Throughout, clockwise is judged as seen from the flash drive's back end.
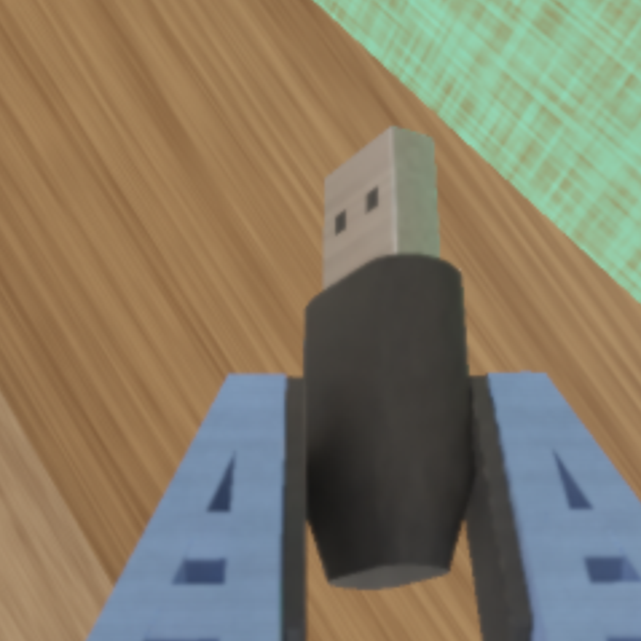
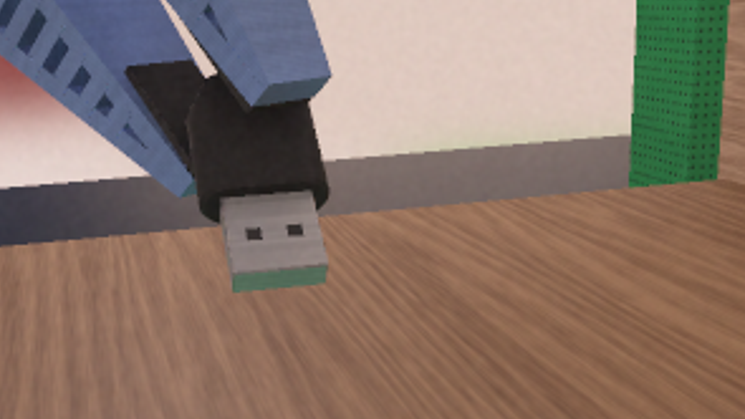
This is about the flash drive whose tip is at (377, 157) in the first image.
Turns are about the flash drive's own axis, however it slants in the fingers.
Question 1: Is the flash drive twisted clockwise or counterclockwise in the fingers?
Clockwise

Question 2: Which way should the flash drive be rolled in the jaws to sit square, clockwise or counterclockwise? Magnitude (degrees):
Counterclockwise, 29°
